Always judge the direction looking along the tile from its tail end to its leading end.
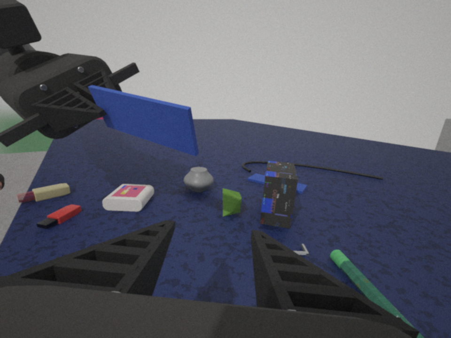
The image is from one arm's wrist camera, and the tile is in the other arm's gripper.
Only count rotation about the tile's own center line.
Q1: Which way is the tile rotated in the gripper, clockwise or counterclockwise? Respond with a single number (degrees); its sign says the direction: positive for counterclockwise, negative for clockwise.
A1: 9
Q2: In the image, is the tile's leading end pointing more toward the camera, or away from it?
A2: toward
